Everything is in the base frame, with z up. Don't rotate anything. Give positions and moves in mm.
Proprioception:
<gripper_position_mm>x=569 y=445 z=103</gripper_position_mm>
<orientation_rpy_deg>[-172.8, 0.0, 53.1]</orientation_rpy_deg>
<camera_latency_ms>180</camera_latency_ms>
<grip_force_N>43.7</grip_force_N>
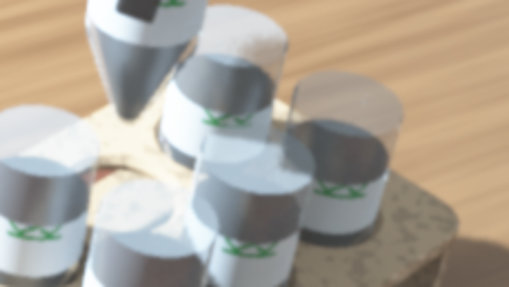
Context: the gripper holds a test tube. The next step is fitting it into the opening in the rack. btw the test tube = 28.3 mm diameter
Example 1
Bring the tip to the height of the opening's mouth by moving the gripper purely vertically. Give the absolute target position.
x=569 y=445 z=77
